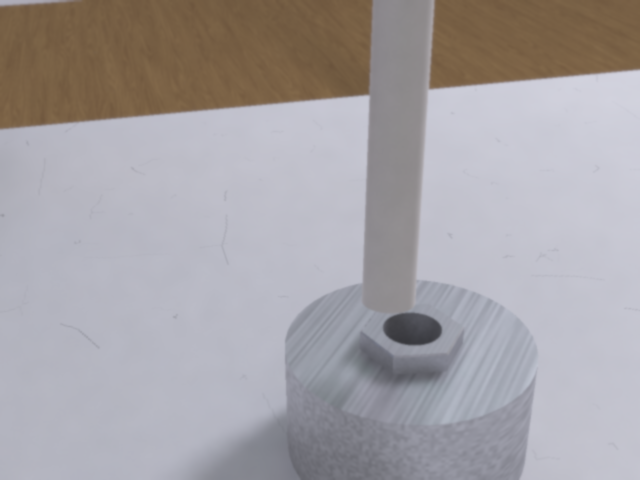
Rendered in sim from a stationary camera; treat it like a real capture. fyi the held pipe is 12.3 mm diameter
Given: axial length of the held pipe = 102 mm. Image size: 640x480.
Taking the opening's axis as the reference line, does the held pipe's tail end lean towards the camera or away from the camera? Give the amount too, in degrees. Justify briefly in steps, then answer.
Tip at [388, 301]
50 mm back along its center line: [399, 85]
If it were straight, that would be at [395, 92]
The difference has a component of 8.5 px away from the camera
At about 1.56 px/mm, that's 8.5 / 1.56 = 5.4 mm
Its tail end leans asin(5.4 / 50) = 6° that way, so its tip points towards the camera
Answer: 6° away

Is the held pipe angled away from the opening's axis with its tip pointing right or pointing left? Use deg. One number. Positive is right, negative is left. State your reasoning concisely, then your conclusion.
Tip at [388, 301]
50 mm back along its center line: [399, 85]
If it were straight, that would be at [395, 92]
The difference has a component of 3.1 px right
At about 4.86 px/mm, that's 3.1 / 4.86 = 0.6 mm
Its tail end leans asin(0.6 / 50) = 1° that way, so its tip points left
Answer: -1

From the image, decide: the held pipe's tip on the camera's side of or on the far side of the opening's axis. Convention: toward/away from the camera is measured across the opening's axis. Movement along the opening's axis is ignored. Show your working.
Tip at [388, 301], opening at [412, 328]
Gap along the axis ≈ 11.4 mm
Pushed straight in, it lands at [387, 342]
Its miss has a component of 15.3 px towards the camera
Scale that way ≈ 2.36 px/mm
Offset = 15.3 / 2.36 = 6.5 mm
Answer: camera's side

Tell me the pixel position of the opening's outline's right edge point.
[442, 330]

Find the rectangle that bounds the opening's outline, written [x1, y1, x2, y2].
[382, 312, 442, 345]

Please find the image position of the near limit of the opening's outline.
[412, 345]

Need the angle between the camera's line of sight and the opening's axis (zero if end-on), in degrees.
56

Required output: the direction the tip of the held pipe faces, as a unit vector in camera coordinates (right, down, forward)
[-0.01, 0.93, 0.37]

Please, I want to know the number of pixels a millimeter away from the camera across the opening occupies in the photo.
2.3

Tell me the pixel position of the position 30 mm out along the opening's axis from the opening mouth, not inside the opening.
[417, 217]

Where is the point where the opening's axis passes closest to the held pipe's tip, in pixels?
[414, 288]
